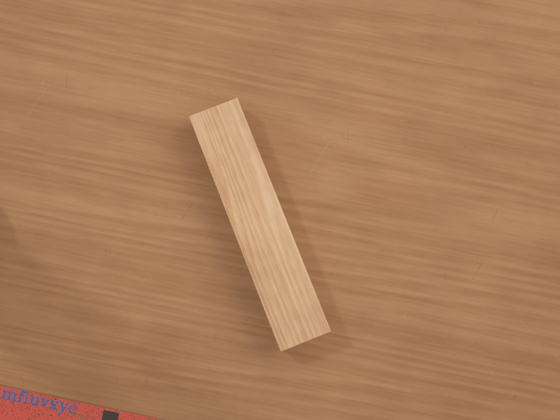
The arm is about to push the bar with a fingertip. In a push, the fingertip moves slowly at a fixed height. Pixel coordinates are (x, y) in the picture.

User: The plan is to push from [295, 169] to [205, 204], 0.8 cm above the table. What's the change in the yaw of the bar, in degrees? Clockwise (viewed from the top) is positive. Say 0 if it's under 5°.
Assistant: -35
